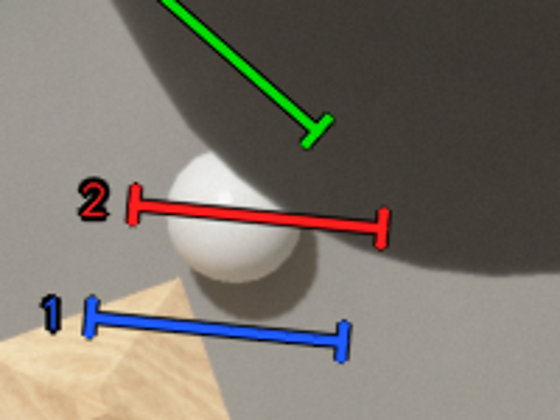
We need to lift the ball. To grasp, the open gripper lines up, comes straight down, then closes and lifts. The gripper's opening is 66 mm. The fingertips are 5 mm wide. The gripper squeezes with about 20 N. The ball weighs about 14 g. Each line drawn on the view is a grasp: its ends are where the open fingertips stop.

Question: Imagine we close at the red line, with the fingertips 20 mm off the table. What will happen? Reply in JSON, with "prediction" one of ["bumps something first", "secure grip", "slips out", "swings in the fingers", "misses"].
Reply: {"prediction": "secure grip"}
